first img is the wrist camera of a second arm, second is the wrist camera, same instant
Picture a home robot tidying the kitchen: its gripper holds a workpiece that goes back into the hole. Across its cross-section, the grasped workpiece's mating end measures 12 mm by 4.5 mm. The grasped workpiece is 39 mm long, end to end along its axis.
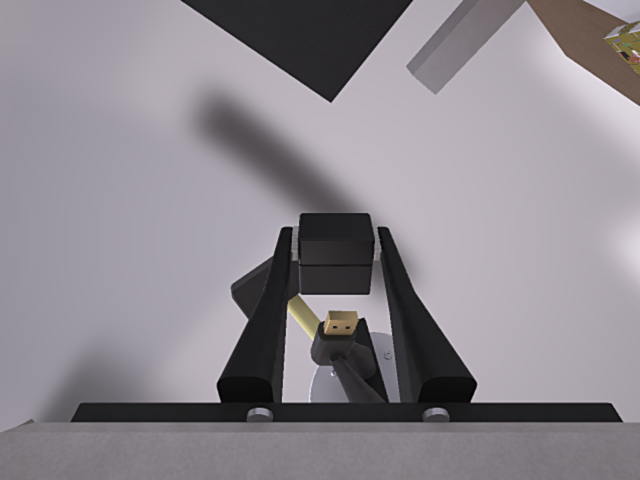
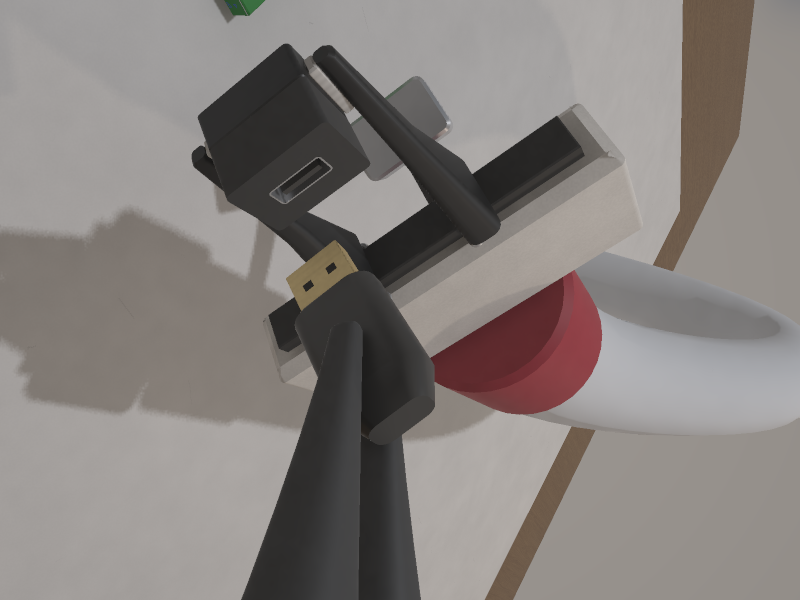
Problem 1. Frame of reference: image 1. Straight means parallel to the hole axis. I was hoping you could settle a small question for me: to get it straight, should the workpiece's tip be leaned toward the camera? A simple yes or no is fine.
No

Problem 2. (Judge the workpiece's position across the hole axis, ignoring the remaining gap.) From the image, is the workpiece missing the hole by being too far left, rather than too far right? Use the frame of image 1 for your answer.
No

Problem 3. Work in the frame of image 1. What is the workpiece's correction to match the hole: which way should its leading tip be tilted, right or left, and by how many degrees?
Left, 11 degrees
